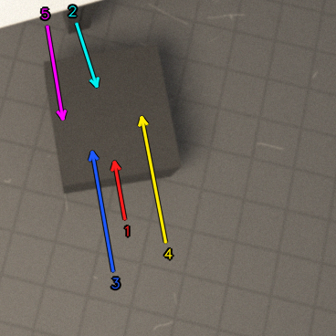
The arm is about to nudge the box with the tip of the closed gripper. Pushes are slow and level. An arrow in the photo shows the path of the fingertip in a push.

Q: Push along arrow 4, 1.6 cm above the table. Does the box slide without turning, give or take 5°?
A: No

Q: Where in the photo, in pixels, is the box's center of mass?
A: [109, 120]

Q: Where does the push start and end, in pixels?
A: From [165, 242] to [141, 117]
